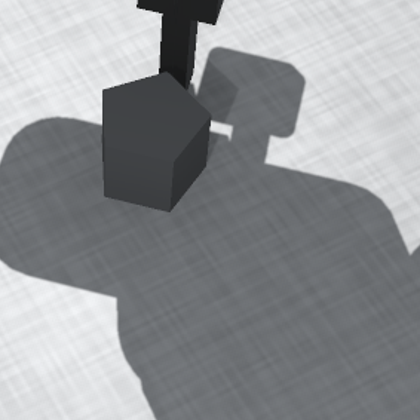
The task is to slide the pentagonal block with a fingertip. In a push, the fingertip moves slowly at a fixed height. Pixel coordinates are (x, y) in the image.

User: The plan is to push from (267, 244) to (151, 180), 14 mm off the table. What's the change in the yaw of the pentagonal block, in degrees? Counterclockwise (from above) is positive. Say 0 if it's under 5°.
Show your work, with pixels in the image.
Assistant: In the image, it goes mostly left.
The center of mass is at (150, 142). Projected to the push's height, it's at (150, 149).
The push's line passes below the center of mass.
Pushing left, below the center of mass, turns it clockwise.
Answer: -20
